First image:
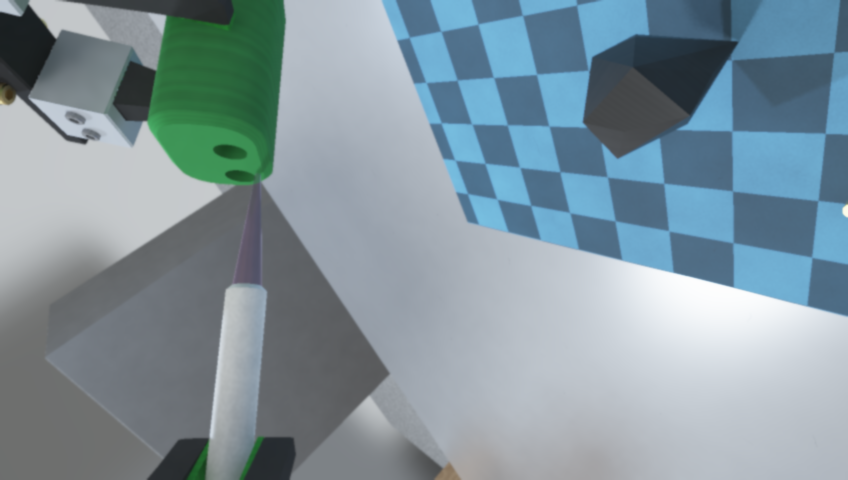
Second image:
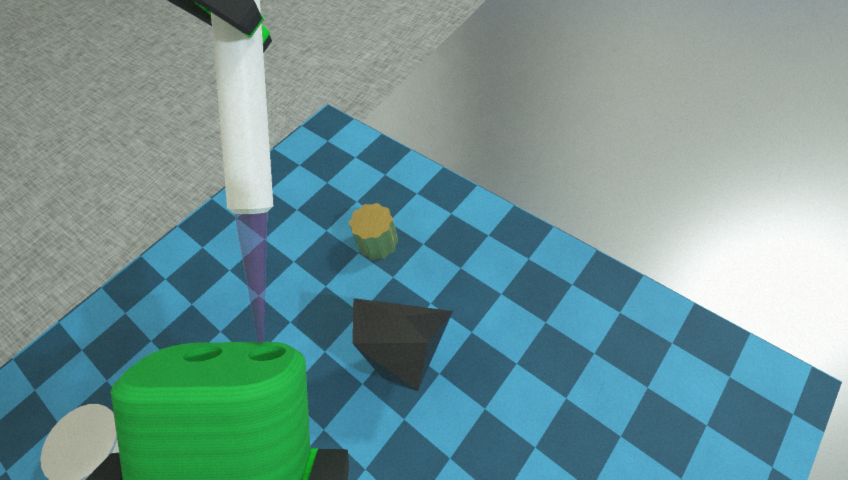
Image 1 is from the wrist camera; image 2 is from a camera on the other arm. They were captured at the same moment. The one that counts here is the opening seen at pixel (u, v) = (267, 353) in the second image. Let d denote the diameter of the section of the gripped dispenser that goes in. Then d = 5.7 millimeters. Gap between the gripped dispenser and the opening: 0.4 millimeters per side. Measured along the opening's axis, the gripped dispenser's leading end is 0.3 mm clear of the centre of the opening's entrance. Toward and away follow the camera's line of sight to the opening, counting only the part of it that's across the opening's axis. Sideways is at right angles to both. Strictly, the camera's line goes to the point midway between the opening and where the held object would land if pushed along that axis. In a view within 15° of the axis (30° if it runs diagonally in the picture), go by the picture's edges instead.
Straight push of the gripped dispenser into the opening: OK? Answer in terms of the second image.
Not yet. Move the gripped dispenser 1 mm to the right and 5 mm nearer to the camera. Then slide it straight in.
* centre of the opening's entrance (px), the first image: (240, 176)
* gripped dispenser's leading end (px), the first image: (258, 174)
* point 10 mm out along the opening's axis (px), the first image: (236, 218)
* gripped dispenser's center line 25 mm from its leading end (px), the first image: (247, 286)
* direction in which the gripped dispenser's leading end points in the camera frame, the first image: [-0.01, -0.96, 0.29]
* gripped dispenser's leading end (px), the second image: (260, 342)
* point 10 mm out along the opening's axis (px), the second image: (263, 300)
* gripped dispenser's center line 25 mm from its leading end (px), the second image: (251, 211)
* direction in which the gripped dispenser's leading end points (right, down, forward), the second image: [0.01, 0.98, 0.18]
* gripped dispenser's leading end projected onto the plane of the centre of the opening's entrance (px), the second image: (260, 344)
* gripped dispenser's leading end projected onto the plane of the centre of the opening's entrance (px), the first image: (258, 172)

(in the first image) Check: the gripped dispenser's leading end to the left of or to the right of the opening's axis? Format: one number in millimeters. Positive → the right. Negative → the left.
4
